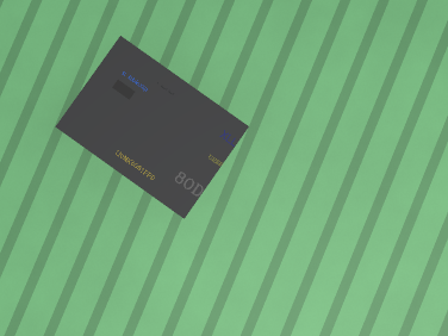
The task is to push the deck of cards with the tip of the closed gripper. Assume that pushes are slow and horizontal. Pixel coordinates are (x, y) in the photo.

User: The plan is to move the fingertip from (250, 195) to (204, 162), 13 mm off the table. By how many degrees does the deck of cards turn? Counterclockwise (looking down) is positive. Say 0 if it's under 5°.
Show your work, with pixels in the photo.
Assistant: In the photo, it goes mostly left.
The center of mass is at (152, 125).
The push's line passes through the center of mass.
Pushing left, through the center of mass, slides it with almost no turn.
Answer: 0
